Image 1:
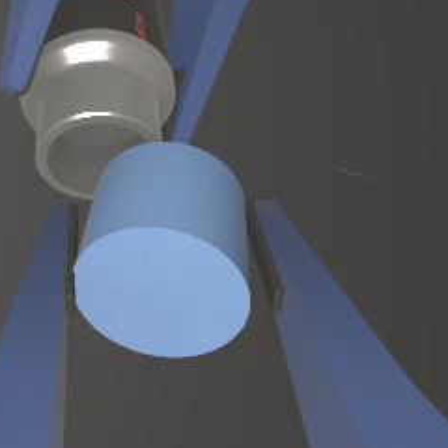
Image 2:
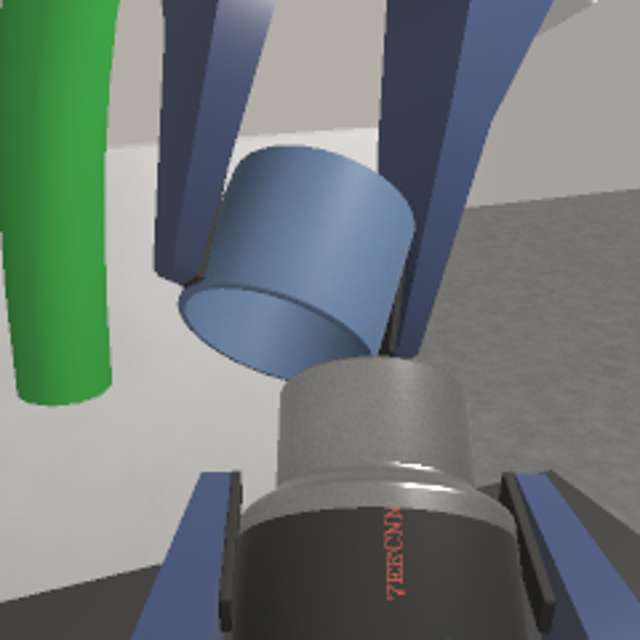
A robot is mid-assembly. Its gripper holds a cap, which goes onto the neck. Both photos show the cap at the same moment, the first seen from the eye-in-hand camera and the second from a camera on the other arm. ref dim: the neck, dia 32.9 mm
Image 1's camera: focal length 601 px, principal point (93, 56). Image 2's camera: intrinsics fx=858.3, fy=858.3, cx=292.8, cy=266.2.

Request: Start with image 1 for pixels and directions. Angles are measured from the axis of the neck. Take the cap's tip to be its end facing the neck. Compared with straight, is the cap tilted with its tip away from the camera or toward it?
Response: It's tilted with its tip away from the camera.

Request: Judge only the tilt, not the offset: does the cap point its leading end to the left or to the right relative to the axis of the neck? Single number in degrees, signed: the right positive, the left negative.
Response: 11

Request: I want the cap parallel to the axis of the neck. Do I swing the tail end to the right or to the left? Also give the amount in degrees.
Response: Right, 11 deg

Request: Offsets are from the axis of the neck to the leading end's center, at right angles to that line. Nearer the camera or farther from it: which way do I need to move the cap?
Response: Nearer the camera.

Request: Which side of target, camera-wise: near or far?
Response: Far.
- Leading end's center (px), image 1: (169, 202)
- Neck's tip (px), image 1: (99, 160)
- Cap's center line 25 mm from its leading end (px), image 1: (160, 279)
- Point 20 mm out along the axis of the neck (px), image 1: (101, 227)
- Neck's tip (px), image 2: (372, 396)
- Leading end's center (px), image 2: (273, 339)
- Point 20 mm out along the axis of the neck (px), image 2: (370, 298)
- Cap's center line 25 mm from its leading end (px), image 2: (315, 226)
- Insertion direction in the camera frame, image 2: [-0.03, 0.84, -0.53]
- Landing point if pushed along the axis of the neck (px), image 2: (271, 383)
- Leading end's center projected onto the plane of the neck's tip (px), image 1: (165, 176)
